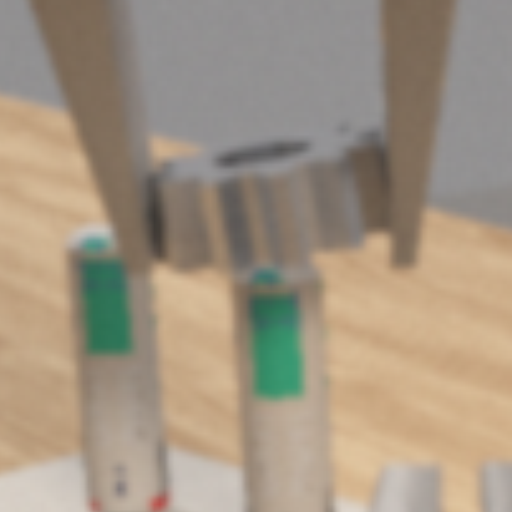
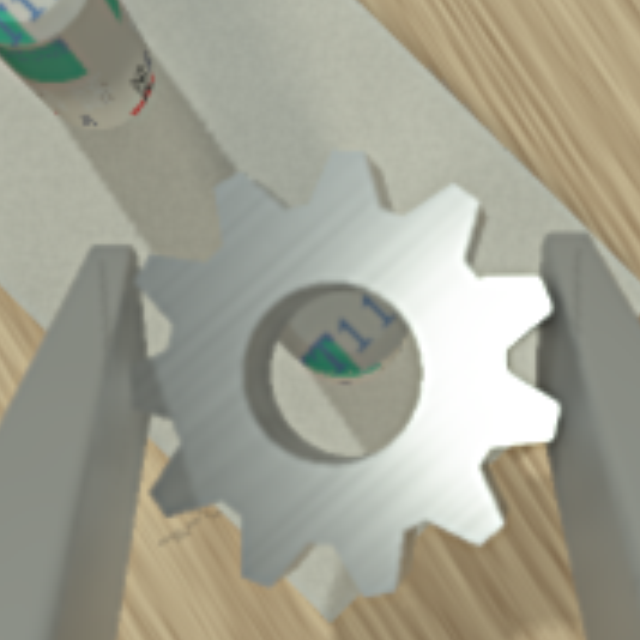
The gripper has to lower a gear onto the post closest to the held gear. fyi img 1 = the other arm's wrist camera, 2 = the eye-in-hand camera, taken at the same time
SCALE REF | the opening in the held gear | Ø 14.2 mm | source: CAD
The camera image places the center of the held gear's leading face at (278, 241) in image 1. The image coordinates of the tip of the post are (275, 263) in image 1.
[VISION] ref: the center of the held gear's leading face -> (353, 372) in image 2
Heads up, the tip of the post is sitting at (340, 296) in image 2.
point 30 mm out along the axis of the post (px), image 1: (262, 54)
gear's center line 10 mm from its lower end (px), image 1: (265, 172)
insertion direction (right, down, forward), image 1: [0.04, 0.94, 0.33]
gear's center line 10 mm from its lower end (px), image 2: (337, 373)
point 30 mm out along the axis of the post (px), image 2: (333, 264)
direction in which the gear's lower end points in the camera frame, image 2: [0.15, 0.04, 0.99]
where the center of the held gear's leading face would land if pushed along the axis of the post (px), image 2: (353, 374)
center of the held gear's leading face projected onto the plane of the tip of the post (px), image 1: (280, 273)
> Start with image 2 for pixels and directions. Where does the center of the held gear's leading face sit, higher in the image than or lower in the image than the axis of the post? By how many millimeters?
6.9 mm lower
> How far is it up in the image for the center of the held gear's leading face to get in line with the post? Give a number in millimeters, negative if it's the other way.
6.9
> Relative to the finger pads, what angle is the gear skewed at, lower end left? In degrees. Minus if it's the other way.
-7.8
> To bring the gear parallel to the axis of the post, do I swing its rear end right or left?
right
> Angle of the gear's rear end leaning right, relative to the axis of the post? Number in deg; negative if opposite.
-6.9
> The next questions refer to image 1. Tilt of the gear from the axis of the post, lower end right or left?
right
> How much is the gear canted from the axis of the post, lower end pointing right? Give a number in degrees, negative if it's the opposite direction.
7.0
